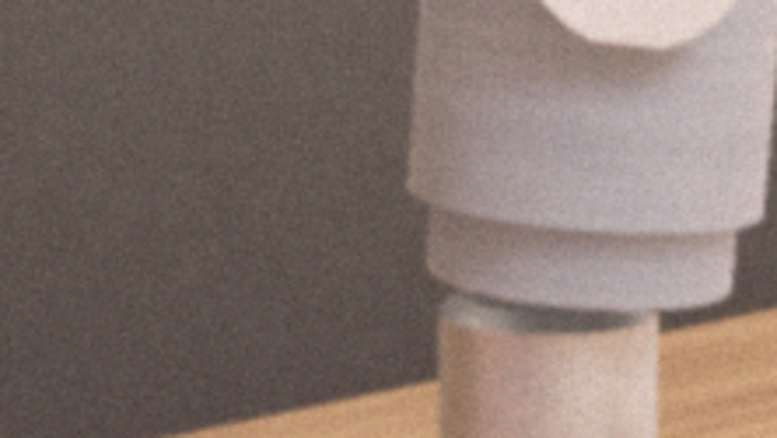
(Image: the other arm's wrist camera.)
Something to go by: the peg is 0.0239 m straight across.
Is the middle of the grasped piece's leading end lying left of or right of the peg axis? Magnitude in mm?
Right, 3.3 mm

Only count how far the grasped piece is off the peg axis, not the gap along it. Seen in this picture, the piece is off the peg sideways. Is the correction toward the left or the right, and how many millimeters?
Toward the left, 3.3 mm

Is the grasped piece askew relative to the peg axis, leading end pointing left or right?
Left

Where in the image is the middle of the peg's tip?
[548, 292]

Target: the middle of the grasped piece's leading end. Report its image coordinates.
[578, 277]

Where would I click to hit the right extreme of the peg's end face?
[639, 293]

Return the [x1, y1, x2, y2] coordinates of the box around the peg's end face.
[457, 274, 639, 312]

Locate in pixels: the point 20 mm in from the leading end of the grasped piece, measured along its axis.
[593, 94]

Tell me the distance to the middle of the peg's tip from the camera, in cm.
25.1 cm

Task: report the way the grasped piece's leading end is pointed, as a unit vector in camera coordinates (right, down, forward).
[-0.08, 0.98, 0.18]

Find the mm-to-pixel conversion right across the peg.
9.2

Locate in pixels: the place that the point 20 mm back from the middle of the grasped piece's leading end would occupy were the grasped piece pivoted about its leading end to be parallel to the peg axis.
[581, 93]

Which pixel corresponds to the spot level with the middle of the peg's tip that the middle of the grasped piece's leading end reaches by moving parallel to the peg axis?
[578, 296]

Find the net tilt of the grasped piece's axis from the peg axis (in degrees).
4°
